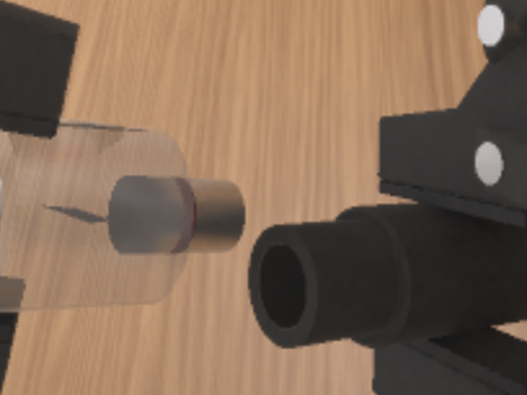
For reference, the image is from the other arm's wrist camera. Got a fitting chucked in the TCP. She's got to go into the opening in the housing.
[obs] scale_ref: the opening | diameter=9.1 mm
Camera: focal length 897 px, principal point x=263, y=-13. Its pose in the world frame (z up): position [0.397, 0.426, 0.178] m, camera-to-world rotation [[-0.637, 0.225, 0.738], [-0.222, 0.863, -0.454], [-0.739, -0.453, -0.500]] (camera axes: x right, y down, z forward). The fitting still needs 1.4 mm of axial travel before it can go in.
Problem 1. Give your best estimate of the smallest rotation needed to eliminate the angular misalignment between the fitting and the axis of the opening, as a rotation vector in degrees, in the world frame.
[-3, 1, 0]

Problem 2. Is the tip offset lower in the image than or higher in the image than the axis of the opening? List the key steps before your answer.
Tip at x=226, y=215, opening at x=281, y=285
Gap along the axis ≈ 1.4 mm
Pushed straight in, it lands at x=235, y=214
Its miss has a component of 74.3 px toward the top of the picture
Scale that way ≈ 8.91 px/mm
Offset = 74.3 / 8.91 = 8.3 mm
So: Higher

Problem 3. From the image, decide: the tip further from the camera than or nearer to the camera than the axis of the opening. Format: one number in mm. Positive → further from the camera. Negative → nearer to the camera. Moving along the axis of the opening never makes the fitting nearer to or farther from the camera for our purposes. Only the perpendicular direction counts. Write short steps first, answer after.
Tip at x=226, y=215, opening at x=281, y=285
Gap along the axis ≈ 1.4 mm
Pushed straight in, it lands at x=235, y=214
Its miss has a component of 39.6 px further from the camera
Scale that way ≈ 4.82 px/mm
Offset = 39.6 / 4.82 = 8.2 mm
So: 8.2

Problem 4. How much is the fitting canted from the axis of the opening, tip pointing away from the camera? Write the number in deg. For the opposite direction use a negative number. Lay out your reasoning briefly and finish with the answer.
If it were straight, the fitting would be seen about 58° from end-on
It's seen about 56° from end-on
Its back end leans 58 - 56 = 2° nearer to the camera, so its tip points further from the camera
So: 2

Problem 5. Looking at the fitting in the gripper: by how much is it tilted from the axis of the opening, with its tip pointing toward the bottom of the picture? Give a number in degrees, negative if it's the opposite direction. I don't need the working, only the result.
3

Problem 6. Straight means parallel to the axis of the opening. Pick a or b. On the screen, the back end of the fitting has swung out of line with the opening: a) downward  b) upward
b

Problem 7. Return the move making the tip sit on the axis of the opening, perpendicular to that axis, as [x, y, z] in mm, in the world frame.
[-8.6, 7.7, -2.2]

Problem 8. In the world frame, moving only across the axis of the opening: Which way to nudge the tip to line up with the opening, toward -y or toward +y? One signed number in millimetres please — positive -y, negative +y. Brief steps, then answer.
Move toward the bottom of the picture ≈ 8.3 mm, along [-0.05, 0.93, -0.36]
Move further from the camera ≈ -8.2 mm, along [1.00, 0.01, -0.10]
y: 8.3 × 0.93 + -8.2 × 0.01 = 7.6 mm
So: -7.6

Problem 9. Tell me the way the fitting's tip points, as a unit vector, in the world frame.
[-0.06, -0.31, -0.95]

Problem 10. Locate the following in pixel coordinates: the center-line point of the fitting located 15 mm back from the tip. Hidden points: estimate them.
x=114, y=214

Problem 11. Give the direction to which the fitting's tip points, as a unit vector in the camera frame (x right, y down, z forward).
[0.81, 0.15, 0.57]

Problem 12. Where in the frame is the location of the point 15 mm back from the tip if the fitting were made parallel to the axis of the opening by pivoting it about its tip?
x=112, y=222
